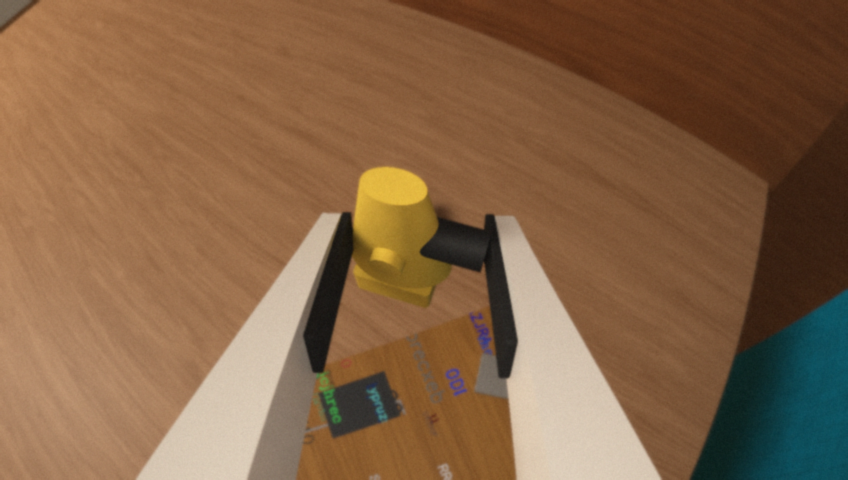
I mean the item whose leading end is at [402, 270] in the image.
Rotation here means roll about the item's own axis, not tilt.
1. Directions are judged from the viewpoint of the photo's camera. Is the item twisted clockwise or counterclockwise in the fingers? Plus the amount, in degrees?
Clockwise, 16 deg

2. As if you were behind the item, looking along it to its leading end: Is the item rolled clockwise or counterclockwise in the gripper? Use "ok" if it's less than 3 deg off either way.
Clockwise
